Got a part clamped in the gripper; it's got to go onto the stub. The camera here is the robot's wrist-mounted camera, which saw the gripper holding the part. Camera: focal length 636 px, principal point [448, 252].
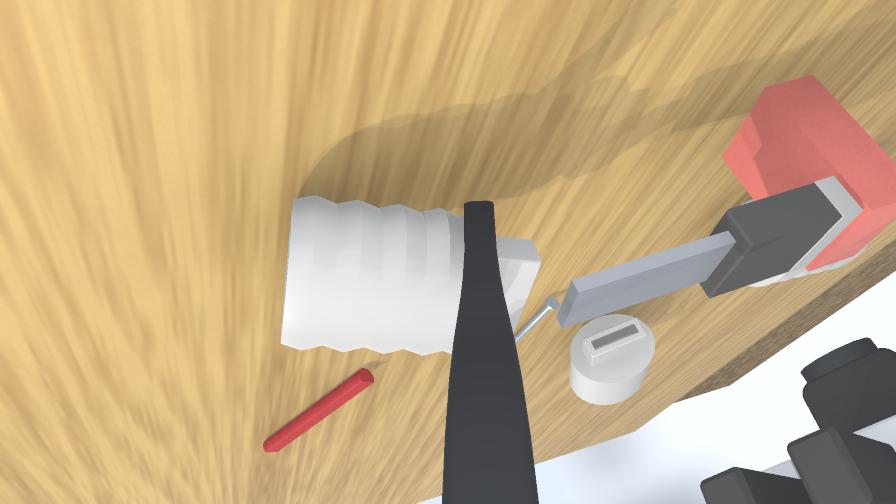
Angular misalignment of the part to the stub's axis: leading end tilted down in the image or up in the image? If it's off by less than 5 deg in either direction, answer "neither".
Down
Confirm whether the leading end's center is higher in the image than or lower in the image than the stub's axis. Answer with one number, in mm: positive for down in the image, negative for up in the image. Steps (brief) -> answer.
Leading end at [522, 289], stub at [566, 305]
Gap along the axis ≈ 8.8 mm
Pushed straight on, it lands at [553, 280]
Its miss has a component of 28.2 px up in the image
Scale that way ≈ 3.96 px/mm
Offset = 28.2 / 3.96 = 7.1 mm
Answer: -7.1
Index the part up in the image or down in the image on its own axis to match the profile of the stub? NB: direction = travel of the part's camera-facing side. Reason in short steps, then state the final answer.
Across its leading end, its midline runs from [508, 325] to [537, 250]
Matched to the stub, that would run from [505, 313] to [541, 262]
So it's rolled about 18° up in the image
Answer: Down
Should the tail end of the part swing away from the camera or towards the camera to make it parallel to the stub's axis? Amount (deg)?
Away, 6 deg
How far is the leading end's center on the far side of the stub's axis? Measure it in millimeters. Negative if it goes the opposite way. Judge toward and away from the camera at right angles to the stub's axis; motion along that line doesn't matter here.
3.0
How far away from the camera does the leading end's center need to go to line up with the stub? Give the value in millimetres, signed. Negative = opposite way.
-3.0
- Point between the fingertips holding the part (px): [481, 271]
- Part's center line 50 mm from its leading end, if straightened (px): [329, 350]
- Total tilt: 21 deg
